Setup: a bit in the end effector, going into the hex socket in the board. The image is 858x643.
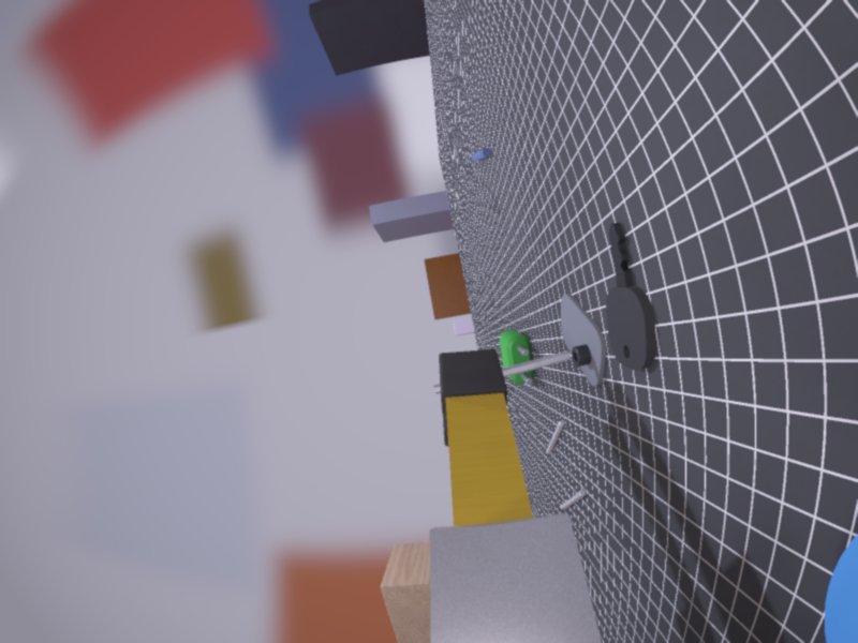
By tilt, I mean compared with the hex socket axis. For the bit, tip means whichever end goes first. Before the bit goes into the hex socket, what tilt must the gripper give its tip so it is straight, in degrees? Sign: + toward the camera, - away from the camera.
-4°
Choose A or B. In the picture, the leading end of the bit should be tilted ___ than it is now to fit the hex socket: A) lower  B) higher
A
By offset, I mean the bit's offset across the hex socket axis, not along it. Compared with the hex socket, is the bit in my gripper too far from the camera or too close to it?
It's too close to the camera.
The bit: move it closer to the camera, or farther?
Farther
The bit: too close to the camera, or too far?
Too close
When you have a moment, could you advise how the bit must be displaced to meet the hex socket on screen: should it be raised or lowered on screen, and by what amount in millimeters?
Lowered, 1.2 mm
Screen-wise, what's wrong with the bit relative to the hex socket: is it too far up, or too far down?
It's too far up on the screen.
